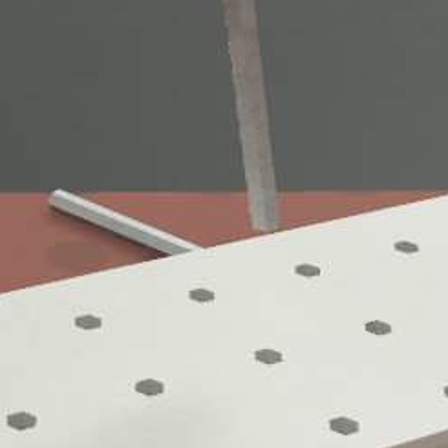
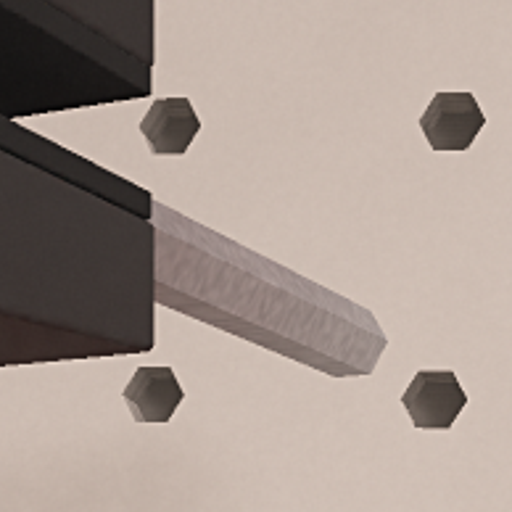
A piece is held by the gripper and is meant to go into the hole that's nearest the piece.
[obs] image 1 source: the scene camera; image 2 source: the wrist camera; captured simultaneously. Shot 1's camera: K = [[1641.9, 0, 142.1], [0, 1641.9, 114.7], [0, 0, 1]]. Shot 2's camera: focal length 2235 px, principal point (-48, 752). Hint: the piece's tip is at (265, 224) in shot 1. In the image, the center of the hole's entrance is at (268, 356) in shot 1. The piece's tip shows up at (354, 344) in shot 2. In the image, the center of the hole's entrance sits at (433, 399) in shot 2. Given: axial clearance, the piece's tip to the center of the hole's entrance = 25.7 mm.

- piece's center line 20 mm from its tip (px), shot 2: (242, 292)
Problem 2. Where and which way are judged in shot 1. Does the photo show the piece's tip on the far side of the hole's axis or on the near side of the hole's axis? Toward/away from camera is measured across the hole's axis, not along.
near side
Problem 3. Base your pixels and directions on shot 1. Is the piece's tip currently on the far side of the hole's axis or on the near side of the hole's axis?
near side
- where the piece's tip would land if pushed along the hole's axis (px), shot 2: (393, 400)
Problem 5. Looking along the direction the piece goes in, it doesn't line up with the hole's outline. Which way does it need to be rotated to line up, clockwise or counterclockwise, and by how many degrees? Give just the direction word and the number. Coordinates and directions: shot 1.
clockwise 4
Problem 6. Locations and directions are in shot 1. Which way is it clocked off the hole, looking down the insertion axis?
Counterclockwise
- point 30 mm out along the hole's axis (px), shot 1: (283, 196)
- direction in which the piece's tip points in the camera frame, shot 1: [0.14, 0.85, 0.51]
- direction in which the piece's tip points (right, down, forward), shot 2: [0.50, 0.00, 0.87]
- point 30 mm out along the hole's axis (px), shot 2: (394, 332)
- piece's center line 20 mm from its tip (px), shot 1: (252, 117)
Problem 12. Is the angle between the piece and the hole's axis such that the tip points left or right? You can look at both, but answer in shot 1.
right
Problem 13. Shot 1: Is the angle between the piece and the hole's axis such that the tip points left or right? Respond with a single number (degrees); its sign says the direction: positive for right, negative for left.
+10
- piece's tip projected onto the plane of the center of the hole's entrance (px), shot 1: (252, 361)
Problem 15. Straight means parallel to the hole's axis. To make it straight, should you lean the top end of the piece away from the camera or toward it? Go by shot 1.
away
